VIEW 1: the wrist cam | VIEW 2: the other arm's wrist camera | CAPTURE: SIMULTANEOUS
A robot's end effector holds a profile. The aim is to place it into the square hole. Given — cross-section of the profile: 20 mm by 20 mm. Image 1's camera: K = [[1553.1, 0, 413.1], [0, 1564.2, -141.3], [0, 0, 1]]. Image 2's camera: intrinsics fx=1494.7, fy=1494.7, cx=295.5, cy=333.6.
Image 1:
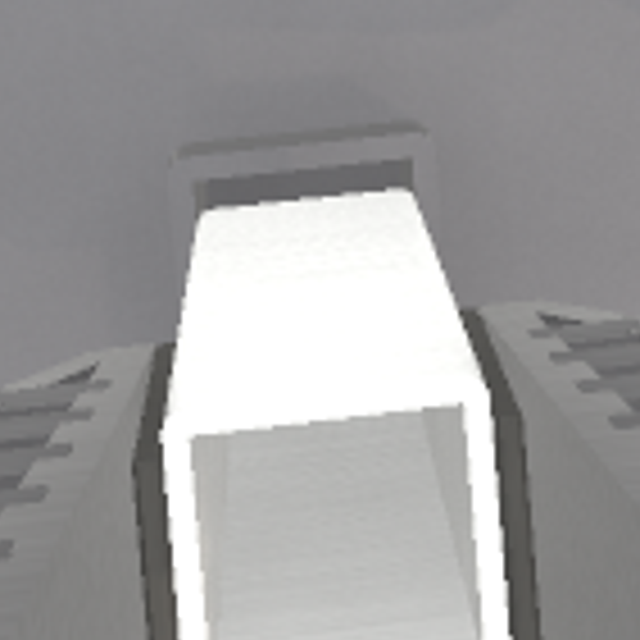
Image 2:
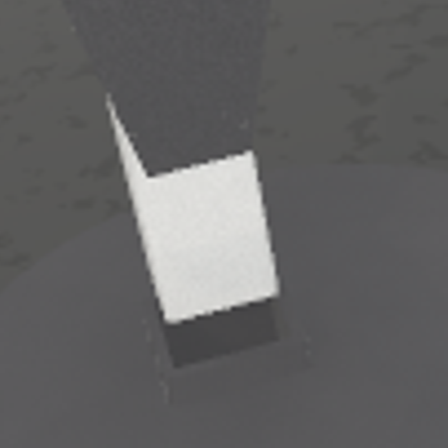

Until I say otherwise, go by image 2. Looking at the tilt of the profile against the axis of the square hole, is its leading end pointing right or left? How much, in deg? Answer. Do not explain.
0°
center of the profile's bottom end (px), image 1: (315, 307)
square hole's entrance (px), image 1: (312, 278)
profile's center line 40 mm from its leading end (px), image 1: (333, 499)
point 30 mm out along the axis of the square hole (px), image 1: (323, 392)
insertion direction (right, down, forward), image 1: [-0.09, -0.03, 1.00]
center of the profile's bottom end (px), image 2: (212, 277)
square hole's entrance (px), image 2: (221, 319)
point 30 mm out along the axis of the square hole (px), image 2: (190, 175)
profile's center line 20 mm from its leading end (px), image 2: (191, 180)
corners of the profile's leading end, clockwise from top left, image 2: (147, 262), (254, 235), (280, 293), (166, 323)
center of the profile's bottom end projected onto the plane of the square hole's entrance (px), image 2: (221, 319)
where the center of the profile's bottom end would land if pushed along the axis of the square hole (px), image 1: (312, 278)

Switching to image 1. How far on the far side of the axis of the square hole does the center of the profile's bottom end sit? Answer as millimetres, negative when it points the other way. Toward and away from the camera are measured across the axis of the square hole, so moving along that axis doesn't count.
0.0

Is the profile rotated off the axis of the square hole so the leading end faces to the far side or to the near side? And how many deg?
0°
